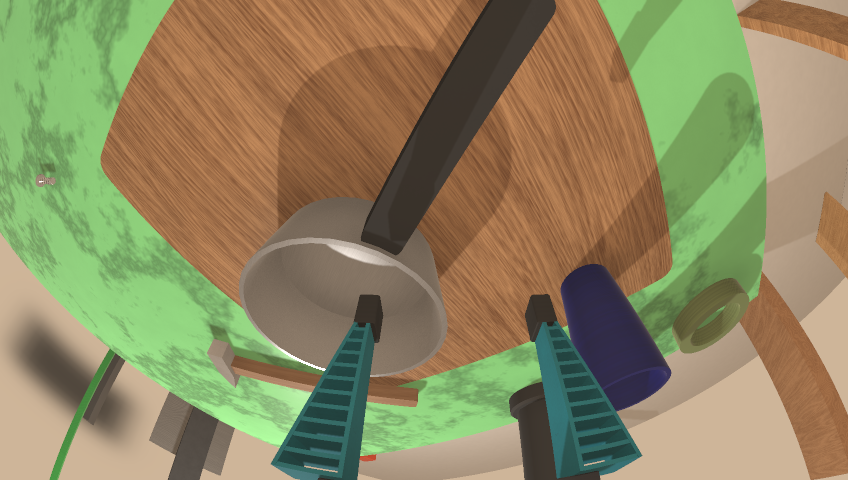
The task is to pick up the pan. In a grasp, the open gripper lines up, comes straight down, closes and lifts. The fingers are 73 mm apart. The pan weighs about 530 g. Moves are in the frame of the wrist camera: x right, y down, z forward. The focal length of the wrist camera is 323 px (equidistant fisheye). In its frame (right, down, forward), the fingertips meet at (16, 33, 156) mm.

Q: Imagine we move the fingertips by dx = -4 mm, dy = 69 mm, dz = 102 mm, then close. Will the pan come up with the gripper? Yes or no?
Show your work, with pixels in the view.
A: Open fingertips: (394, 360) and (481, 361)
Their height above the table: 34 mm
Way in: clear.
Between the pads: nothing. They close 8 mm to the side of it.
Answer: No

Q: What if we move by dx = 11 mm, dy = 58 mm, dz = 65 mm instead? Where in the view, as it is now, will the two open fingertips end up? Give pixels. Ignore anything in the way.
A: (409, 365) and (509, 364)

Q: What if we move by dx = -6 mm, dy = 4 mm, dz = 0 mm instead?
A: (370, 313) and (515, 313)

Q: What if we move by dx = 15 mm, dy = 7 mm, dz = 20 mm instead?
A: (414, 311) and (541, 310)

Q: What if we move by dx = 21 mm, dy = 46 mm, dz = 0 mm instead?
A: (423, 389) and (556, 384)

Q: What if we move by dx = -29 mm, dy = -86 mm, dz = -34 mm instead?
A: (306, 114) and (480, 108)

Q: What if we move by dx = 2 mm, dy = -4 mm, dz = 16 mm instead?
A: (389, 292) and (522, 292)

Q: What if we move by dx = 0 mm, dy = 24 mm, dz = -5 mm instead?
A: (381, 354) and (527, 353)

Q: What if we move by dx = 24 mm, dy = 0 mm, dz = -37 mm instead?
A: (431, 325) and (604, 318)
